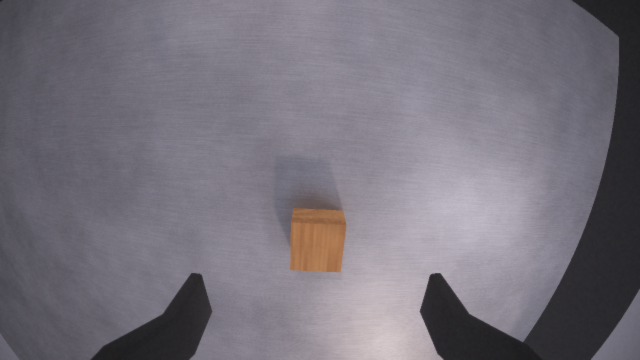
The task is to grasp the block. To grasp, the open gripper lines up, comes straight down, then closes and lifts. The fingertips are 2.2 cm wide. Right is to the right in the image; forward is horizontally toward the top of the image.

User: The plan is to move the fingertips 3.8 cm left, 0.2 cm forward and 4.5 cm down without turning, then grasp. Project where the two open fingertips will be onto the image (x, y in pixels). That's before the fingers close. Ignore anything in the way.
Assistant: (173, 234) and (328, 239)

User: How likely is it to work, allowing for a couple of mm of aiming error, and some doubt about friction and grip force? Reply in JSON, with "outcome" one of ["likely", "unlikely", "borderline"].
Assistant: {"outcome": "unlikely"}
